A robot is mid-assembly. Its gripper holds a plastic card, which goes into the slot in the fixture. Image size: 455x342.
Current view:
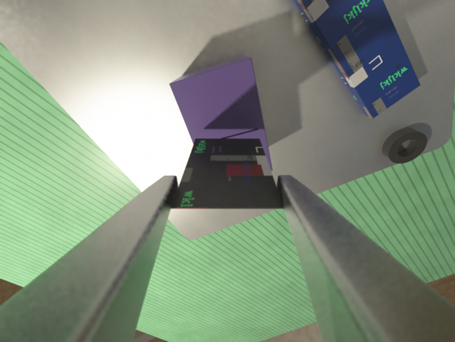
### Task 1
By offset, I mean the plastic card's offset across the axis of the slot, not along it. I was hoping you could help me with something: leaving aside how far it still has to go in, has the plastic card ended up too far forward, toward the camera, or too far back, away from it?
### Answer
forward
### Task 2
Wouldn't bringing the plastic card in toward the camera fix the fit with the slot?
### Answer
No
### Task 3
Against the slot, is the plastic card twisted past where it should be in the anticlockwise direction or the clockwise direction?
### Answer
clockwise
